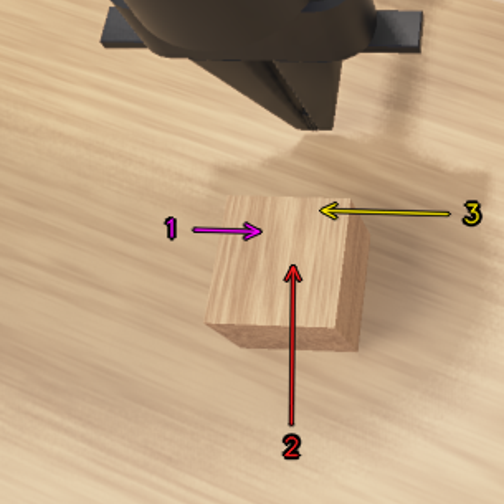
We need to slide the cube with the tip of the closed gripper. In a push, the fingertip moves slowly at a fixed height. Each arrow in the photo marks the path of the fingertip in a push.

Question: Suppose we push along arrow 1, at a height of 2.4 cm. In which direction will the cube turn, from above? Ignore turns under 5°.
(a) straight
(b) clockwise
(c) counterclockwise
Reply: b
